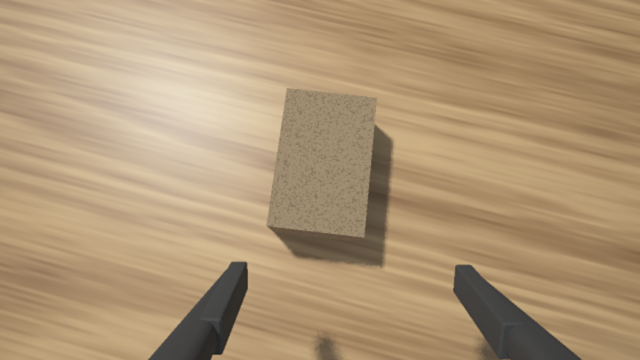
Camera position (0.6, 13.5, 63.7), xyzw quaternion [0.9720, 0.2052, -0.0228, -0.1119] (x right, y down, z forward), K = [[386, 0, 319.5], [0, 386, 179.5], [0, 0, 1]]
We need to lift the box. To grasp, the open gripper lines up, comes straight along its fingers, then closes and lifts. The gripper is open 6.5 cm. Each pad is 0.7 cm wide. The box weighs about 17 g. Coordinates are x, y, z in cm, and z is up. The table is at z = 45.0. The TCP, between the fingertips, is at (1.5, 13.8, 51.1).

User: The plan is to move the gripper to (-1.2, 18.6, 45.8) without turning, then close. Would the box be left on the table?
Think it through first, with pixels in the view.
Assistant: Open fingertips: (260, 154) and (395, 156)
Their height above the table: 0.8 cm
Way in: clear.
The fingers overlap it by 2.1 cm from their tips.
Width at the pads: 4.2 cm
Once gripped, the pads press on it about 5° from head-on.
Weight: about 17 g
Center of mass: (323, 167)
The pads can hold that.
Answer: No.

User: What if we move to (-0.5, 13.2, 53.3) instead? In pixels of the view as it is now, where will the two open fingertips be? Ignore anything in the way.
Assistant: (154, 264) and (400, 268)

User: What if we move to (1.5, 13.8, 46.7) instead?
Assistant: (266, 273) and (417, 275)
